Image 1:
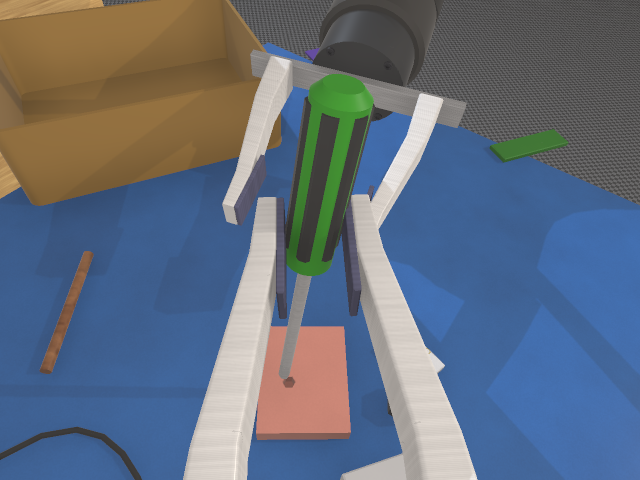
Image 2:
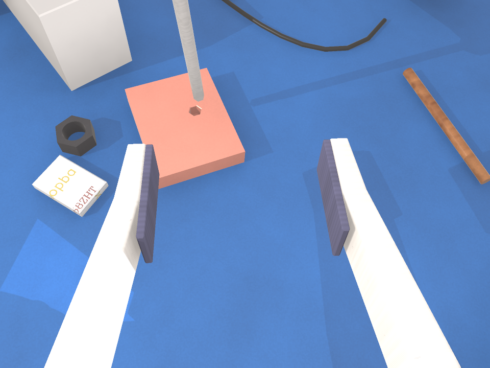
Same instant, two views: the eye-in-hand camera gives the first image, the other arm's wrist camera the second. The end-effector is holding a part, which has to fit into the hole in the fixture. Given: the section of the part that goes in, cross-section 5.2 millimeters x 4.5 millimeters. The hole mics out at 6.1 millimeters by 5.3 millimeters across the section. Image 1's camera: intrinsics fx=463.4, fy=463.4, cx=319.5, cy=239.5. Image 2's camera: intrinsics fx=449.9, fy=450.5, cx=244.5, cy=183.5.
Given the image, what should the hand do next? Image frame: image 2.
Tilt the part's rear end 4° right and 8° farther from the camera, pivoting on its tip. Move the part 2.2 mm left and 0.8 mm closer to the camera. Then guide it straight in.
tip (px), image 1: (283, 374)
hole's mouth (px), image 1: (288, 381)
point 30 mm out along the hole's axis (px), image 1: (289, 354)
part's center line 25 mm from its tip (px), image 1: (290, 345)
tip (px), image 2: (198, 97)
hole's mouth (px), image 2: (195, 110)
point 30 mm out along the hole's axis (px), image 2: (191, 67)
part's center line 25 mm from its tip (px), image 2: (192, 65)
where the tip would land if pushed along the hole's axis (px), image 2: (199, 108)
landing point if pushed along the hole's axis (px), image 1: (283, 382)
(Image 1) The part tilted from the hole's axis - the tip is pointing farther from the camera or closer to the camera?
closer
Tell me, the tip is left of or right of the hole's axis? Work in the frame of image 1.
left
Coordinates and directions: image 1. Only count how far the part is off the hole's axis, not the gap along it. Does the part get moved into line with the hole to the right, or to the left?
right
